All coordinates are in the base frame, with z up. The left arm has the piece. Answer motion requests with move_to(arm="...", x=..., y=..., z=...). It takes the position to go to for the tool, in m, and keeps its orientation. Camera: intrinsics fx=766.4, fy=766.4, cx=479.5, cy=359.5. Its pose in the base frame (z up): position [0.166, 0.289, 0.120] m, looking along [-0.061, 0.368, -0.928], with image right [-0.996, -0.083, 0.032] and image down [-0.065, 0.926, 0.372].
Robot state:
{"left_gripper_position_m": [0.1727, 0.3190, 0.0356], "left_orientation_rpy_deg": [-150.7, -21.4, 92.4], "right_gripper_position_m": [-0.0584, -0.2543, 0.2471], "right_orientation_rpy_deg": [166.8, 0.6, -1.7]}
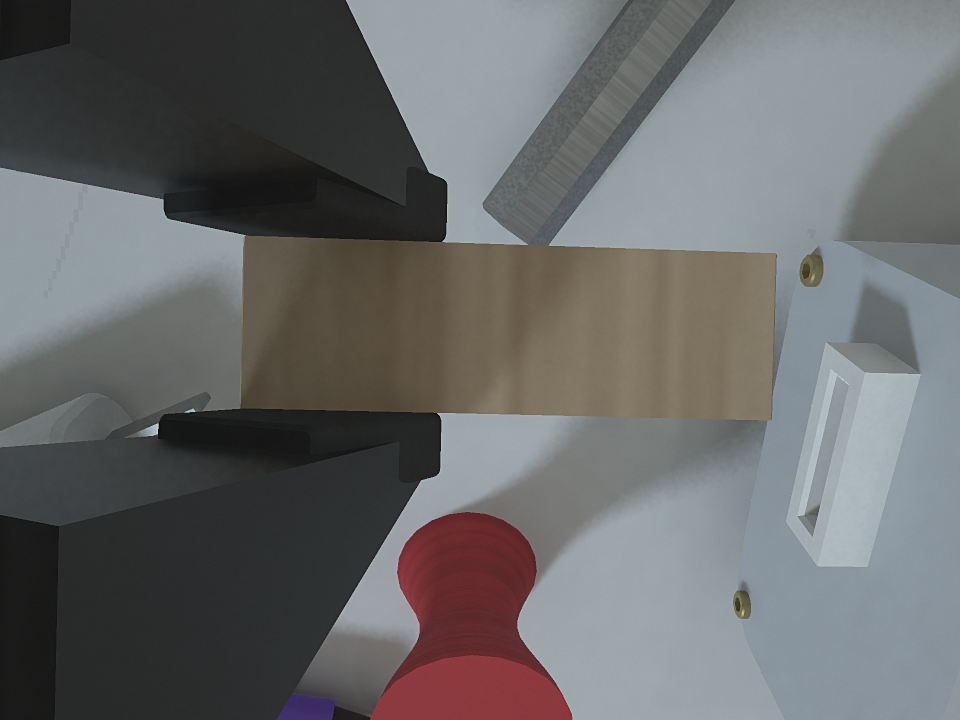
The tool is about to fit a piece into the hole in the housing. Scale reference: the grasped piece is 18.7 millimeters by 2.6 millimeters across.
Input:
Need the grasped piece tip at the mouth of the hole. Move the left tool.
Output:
move_to(arm="left", x=0.1627, y=0.3338, z=0.0351)

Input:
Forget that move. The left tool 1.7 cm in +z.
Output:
move_to(arm="left", x=0.1727, y=0.3190, z=0.0526)

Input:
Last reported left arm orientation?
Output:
[-150.7, -21.4, 92.4]
